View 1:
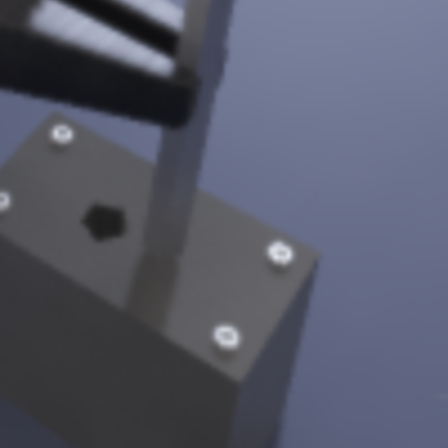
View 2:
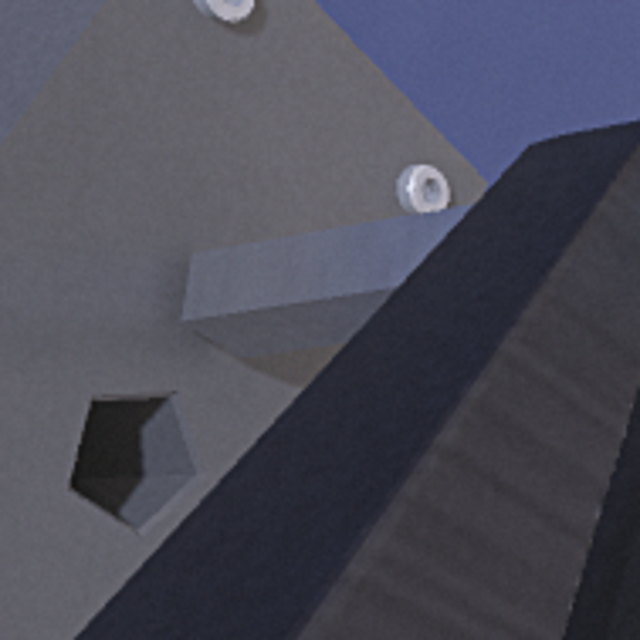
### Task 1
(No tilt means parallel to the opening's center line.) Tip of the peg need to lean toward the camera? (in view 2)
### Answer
Yes
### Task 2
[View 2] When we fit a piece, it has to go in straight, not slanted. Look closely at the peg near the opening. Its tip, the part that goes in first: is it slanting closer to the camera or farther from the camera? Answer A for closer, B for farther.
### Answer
B
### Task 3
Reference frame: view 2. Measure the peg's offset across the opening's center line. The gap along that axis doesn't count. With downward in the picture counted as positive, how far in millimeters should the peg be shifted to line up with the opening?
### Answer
+10 mm
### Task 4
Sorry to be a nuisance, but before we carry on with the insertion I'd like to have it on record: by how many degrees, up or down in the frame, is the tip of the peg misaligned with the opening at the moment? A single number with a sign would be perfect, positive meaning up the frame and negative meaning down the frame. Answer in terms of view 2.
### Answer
-4.0°
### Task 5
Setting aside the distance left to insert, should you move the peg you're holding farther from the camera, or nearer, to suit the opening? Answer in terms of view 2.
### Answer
Nearer
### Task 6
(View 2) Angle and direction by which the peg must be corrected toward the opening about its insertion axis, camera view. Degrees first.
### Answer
2.7° clockwise
